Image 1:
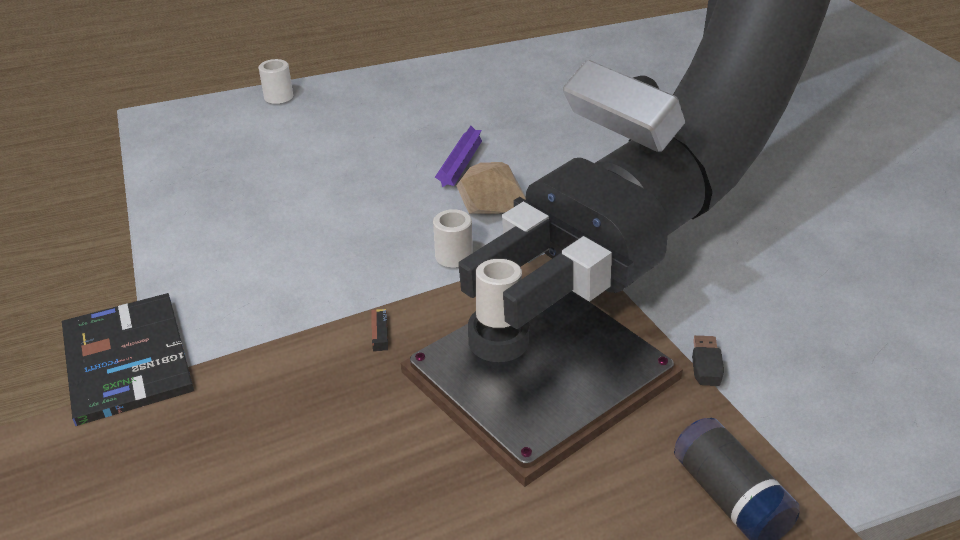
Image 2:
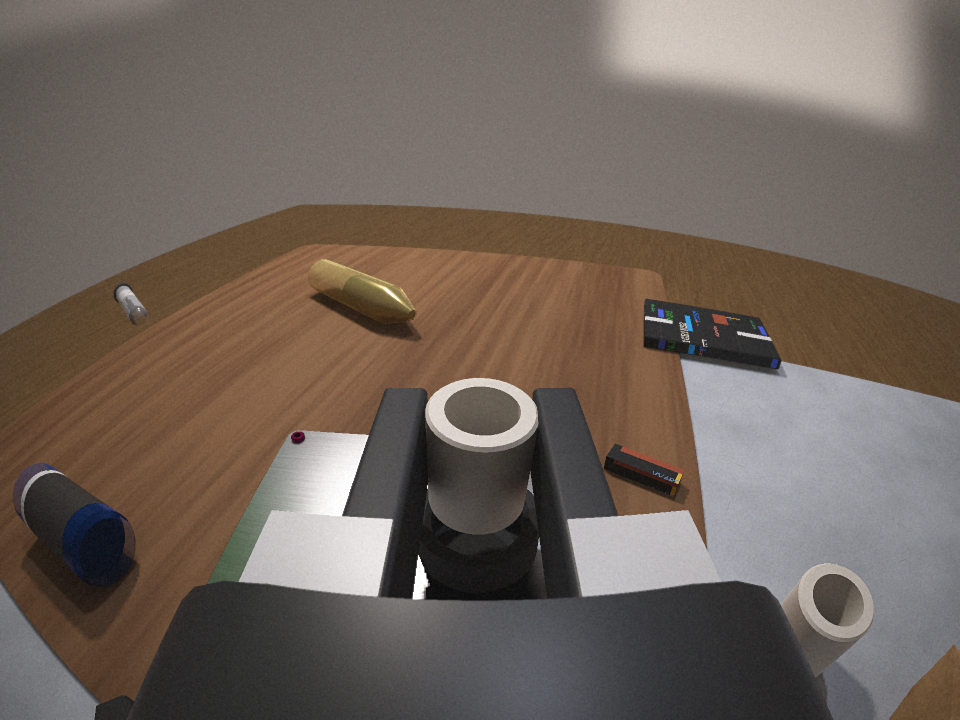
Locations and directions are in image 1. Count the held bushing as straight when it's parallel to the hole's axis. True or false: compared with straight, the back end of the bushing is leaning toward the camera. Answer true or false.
false
